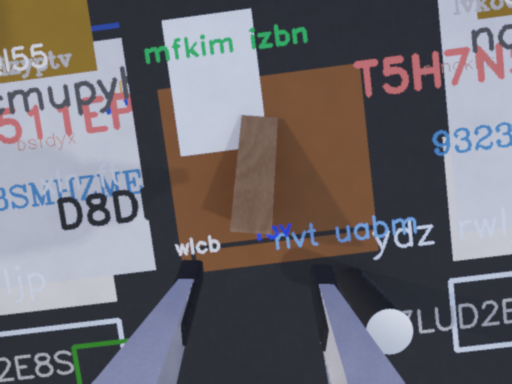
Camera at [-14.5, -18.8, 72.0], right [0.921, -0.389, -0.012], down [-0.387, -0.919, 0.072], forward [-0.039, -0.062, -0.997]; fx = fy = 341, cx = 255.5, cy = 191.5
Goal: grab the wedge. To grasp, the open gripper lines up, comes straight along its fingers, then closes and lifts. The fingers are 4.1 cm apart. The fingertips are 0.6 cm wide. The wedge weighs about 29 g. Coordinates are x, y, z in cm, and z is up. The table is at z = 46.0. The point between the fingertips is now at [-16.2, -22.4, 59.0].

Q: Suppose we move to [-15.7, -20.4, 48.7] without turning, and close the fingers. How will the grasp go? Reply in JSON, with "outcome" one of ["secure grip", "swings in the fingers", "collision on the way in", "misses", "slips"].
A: {"outcome": "secure grip"}
